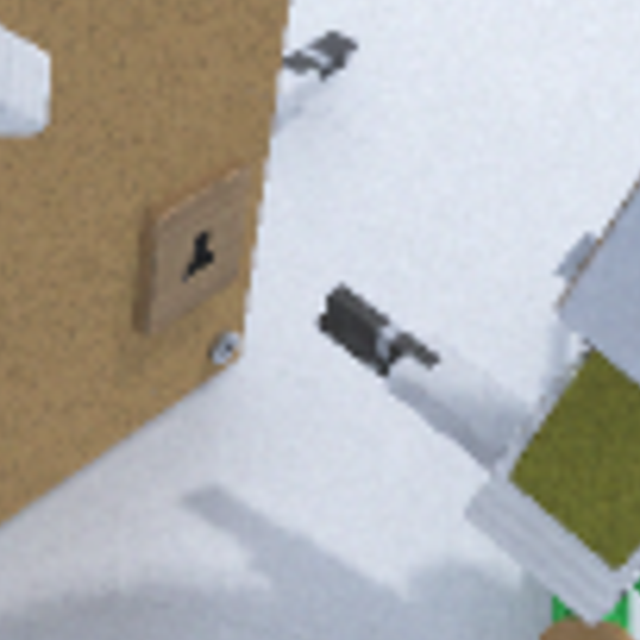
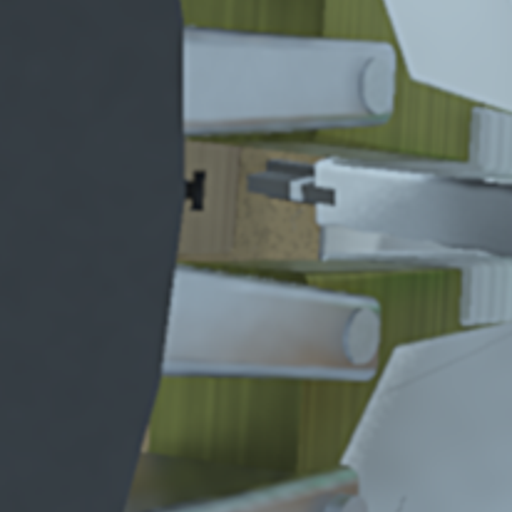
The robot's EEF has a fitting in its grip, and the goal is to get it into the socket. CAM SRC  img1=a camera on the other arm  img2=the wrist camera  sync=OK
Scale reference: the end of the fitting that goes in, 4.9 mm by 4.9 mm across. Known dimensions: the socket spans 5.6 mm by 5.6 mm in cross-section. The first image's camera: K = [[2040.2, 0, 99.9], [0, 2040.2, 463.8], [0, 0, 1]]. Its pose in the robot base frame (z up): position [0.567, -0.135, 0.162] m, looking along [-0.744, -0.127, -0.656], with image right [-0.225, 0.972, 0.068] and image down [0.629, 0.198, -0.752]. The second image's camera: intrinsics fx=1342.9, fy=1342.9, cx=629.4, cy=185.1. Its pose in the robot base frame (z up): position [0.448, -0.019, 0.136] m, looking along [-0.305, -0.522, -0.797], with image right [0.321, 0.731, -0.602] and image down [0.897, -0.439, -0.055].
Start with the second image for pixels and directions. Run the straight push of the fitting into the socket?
Not yet. Tilt the fitting's back end 4° toward the top of the picture and 7° toward the viewer, pivoting on its tip. Roll it 12° clockwise, as seen from its back end. Move the fitting 1.9 mm toward the bottom of the picture and 1.4 mm away from the viewer. Then push it straight in.
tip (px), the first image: (332, 301)
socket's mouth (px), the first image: (200, 251)
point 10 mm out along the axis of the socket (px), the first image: (268, 289)
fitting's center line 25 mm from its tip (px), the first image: (504, 432)
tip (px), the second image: (260, 180)
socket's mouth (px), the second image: (187, 189)
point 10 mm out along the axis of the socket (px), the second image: (232, 193)
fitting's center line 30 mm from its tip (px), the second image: (447, 209)
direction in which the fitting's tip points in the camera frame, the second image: [-0.86, -0.12, 0.50]
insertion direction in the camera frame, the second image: [-0.80, -0.04, 0.60]
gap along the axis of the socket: 17.4 mm
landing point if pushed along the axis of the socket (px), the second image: (179, 175)
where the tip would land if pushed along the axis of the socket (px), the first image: (211, 235)
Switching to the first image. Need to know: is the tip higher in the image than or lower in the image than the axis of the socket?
higher
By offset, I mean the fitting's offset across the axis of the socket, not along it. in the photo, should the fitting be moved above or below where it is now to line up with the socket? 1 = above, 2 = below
2
